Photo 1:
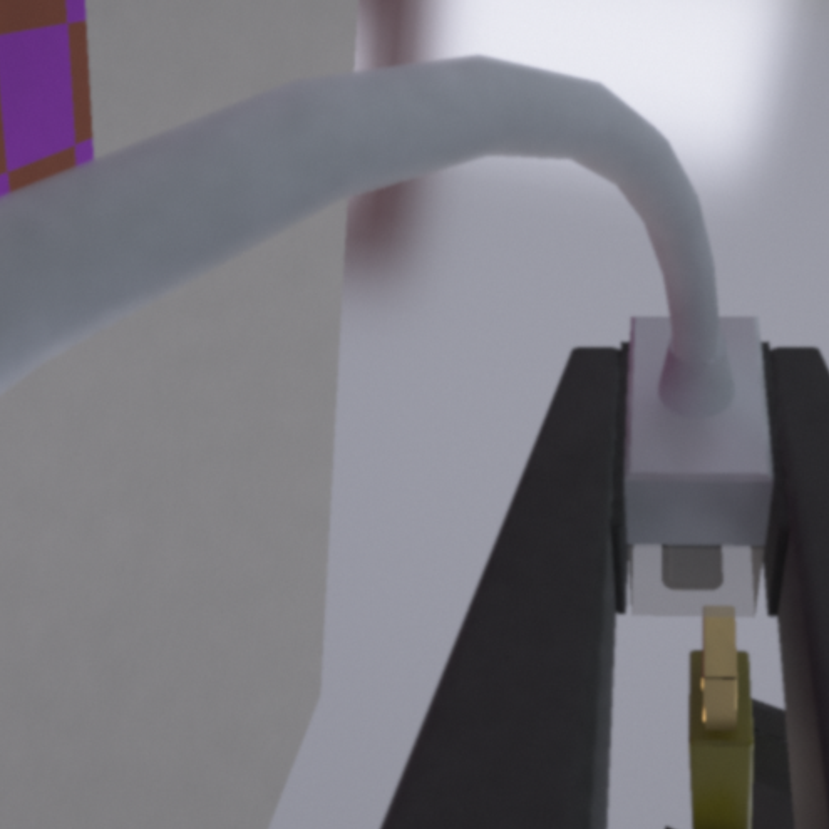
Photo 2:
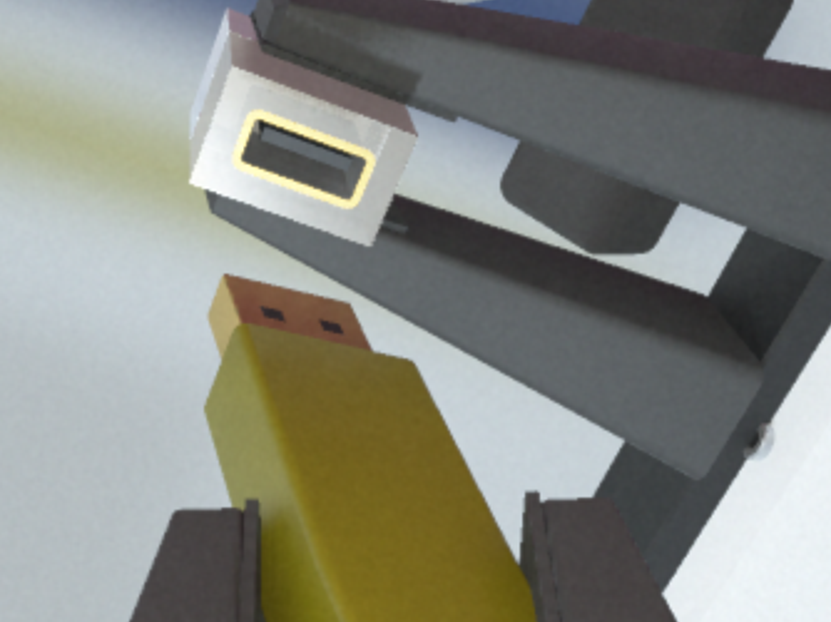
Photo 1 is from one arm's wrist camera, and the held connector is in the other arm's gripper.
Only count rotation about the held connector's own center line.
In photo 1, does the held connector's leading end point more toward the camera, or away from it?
Toward

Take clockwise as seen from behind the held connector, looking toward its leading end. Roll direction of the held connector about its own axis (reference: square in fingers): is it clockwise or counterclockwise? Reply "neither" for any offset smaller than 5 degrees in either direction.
Clockwise

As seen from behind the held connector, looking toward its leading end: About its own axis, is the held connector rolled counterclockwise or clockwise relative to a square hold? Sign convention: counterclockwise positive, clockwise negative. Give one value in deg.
-23
